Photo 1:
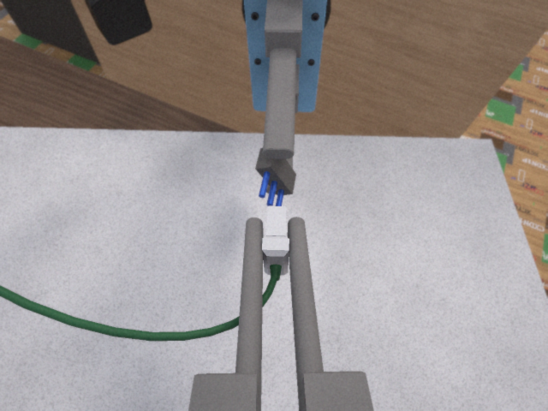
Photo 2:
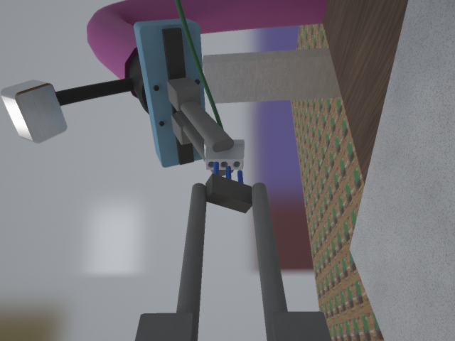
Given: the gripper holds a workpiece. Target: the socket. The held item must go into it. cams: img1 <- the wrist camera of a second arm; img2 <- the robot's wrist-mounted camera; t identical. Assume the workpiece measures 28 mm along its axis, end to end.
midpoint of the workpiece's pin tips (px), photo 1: (269, 205)
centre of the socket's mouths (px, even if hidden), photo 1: (277, 218)
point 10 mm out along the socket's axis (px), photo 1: (277, 200)
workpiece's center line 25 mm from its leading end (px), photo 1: (278, 165)
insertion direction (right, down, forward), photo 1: [-0.03, 0.86, -0.50]
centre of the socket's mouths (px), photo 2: (224, 164)
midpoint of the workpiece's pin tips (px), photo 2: (228, 167)
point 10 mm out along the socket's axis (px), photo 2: (224, 174)
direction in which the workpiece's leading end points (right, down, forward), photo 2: [-0.02, -0.70, 0.71]
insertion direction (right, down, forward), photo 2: [-0.01, -0.59, 0.80]
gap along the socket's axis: 8.7 mm
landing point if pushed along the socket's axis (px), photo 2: (228, 159)
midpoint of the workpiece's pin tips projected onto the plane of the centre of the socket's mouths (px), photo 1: (268, 220)
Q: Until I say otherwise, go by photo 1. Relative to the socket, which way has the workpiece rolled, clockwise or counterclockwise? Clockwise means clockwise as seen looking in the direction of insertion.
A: clockwise
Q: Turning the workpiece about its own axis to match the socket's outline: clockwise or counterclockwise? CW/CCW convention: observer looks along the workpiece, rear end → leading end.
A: counterclockwise
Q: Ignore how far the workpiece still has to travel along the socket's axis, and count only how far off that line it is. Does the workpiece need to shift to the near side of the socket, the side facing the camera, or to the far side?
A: near
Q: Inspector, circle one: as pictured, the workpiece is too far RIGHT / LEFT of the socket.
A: Left
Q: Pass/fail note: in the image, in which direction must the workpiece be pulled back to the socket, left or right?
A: Right
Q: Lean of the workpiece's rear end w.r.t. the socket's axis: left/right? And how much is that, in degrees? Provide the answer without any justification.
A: right, 8 degrees
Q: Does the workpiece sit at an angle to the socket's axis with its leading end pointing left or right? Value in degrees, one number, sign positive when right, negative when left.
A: -8
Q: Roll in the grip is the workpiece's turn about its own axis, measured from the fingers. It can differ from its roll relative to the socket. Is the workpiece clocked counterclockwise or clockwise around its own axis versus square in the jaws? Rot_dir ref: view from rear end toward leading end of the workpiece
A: clockwise
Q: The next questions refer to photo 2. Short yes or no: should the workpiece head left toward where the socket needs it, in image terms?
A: Yes
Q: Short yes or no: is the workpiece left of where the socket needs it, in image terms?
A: No
